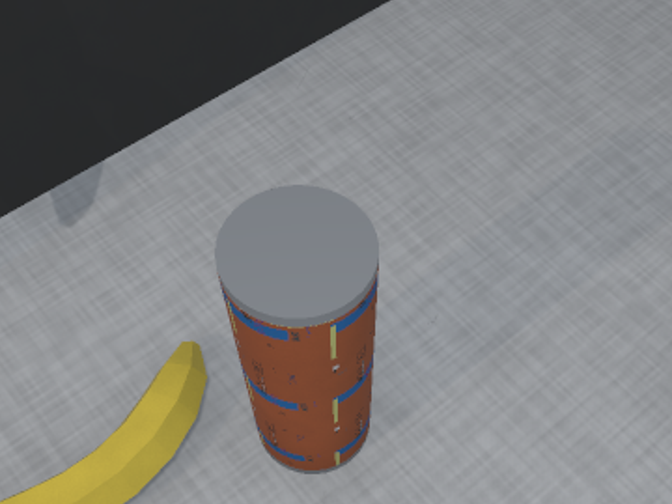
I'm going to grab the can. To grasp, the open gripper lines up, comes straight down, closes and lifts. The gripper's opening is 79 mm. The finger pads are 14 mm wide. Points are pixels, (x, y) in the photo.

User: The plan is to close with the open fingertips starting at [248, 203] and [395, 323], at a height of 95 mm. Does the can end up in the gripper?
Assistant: No
